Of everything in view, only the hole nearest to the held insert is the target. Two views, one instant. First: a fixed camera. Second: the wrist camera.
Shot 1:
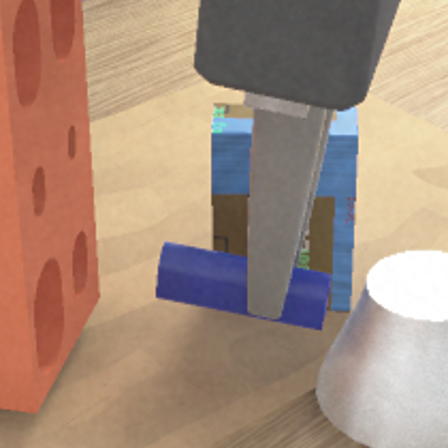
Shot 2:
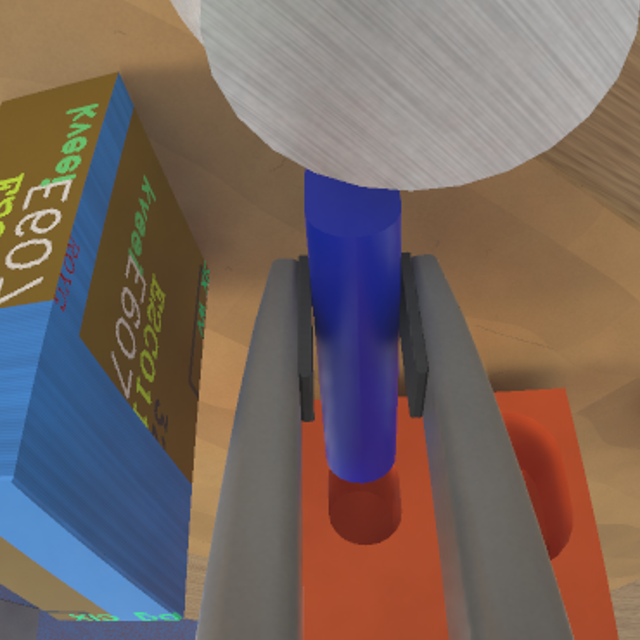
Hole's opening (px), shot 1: [80, 263]
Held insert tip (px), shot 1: [161, 269]
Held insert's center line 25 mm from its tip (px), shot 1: [225, 282]
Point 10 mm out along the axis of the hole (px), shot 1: [105, 267]
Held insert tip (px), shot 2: [359, 436]
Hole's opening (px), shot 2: [364, 495]
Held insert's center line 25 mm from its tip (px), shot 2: [357, 360]
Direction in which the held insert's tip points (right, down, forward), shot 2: [0.05, 0.76, 0.65]
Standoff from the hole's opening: 31.4 mm
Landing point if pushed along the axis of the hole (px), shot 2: [356, 498]
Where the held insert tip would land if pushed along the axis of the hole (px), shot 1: [81, 259]
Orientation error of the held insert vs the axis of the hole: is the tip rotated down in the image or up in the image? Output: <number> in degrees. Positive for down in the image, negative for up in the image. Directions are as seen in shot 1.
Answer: -4
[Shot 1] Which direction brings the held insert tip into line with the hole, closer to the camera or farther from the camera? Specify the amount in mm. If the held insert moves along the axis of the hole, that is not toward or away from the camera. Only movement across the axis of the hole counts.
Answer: 1.4 mm closer
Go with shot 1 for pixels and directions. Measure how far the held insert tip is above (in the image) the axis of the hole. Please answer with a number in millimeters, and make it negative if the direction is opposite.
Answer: 1.6
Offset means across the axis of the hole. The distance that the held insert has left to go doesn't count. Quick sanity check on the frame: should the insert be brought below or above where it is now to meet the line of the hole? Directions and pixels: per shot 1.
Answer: Below
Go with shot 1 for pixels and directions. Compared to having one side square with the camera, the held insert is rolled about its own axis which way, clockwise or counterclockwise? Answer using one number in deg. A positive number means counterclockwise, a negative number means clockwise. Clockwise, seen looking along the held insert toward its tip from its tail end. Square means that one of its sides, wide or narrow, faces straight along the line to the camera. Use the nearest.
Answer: 34
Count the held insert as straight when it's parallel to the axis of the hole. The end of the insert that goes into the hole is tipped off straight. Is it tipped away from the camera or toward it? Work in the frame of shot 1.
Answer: toward
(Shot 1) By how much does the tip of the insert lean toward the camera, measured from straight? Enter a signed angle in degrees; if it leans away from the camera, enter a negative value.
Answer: 5°
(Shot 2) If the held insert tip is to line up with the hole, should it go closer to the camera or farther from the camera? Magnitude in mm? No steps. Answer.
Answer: 0.8 mm farther
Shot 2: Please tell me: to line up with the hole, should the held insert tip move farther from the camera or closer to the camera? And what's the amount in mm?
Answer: 0.8 mm farther
